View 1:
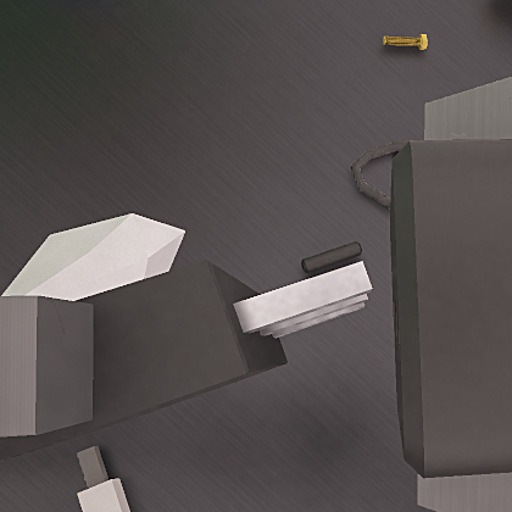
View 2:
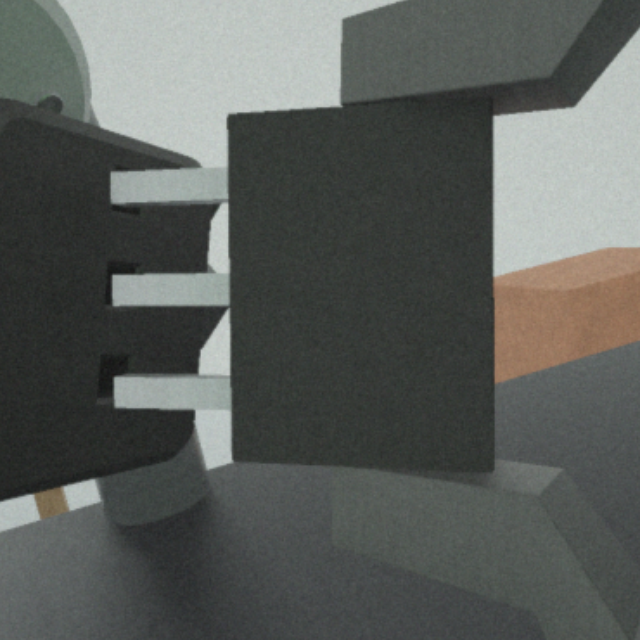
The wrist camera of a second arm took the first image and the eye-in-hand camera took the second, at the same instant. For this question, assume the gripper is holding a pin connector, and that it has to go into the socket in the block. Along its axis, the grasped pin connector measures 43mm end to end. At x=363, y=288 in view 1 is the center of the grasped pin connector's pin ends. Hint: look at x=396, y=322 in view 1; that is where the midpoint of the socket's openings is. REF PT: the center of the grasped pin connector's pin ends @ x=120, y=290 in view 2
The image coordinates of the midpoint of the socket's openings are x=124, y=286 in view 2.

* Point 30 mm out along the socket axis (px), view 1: x=189, y=331
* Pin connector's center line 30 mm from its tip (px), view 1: x=159, y=357
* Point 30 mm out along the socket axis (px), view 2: x=325, y=305
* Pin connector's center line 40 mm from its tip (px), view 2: x=459, y=286
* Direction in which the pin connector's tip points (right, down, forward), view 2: [-0.98, 0.01, 0.21]
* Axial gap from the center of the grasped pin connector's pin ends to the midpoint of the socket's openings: 5 mm
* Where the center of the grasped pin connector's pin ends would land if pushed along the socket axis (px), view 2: x=92, y=287
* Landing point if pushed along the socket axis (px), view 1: x=394, y=287
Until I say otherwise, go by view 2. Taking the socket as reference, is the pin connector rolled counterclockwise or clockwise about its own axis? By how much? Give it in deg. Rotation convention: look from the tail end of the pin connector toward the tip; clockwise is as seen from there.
Counterclockwise, 2.1°
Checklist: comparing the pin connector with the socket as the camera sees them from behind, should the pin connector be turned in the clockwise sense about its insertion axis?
Yes
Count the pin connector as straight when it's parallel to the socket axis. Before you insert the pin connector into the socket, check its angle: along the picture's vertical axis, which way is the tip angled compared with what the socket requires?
Down
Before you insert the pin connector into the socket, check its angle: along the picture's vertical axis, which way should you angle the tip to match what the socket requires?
Up
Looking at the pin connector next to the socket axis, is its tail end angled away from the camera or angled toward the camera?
Away
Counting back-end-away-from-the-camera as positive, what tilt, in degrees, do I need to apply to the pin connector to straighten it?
-17.2 degrees
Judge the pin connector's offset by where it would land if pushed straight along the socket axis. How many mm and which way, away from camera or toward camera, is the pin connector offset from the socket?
5 mm toward the camera.
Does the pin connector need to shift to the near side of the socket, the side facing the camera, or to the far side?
far
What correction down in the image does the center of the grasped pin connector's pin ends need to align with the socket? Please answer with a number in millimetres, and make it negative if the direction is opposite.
-1
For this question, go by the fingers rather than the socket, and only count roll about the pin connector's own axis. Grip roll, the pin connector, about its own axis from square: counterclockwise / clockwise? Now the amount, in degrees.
Clockwise, 0.3°
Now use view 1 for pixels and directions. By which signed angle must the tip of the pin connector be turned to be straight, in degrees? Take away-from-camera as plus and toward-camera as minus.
-6.2°
